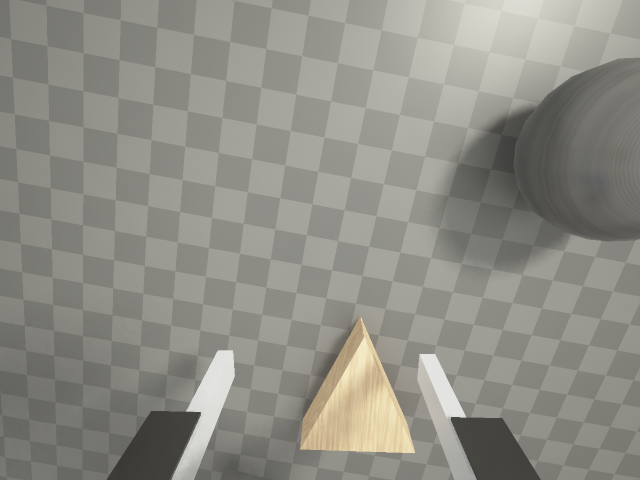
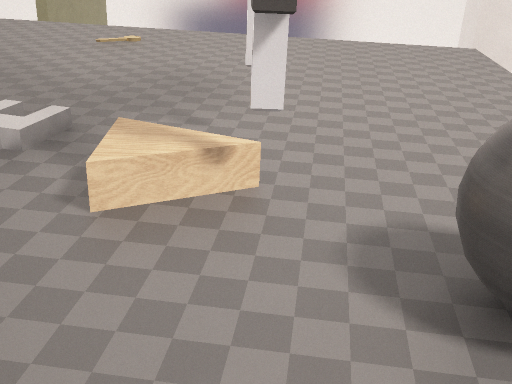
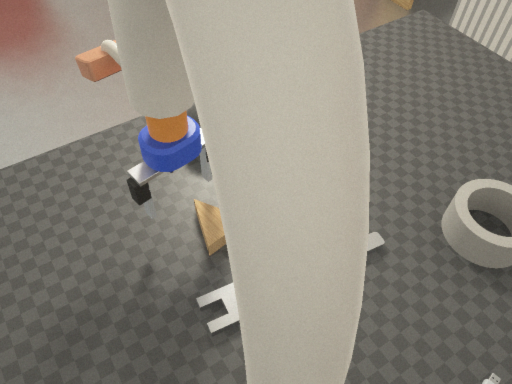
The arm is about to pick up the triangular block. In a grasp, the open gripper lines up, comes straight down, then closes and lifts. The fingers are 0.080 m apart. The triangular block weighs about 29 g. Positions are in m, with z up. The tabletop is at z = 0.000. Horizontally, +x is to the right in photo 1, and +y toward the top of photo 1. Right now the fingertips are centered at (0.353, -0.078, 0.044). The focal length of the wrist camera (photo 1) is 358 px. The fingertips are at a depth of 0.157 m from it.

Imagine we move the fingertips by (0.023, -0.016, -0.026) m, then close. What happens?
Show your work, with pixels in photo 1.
Open fingertips: (292, 358) and (446, 360)
Their height above the table: 0.017 m
Way in: clear.
The fingers overlap it by 0.005 m from their tips.
Width at the pads: 0.018 m
Once gripped, the pads press on it about 25° from head-on.
Weight: about 29 g
Center of mass: (357, 401), 0.031 m horizontally from the middle of where it's gripped
The pads can hold that.
Answer: It's held firmly, and lifts cleanly.

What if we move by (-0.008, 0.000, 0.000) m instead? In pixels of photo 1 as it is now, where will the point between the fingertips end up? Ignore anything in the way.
(308, 363)

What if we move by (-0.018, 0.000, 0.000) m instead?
(285, 362)

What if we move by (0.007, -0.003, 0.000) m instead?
(342, 369)
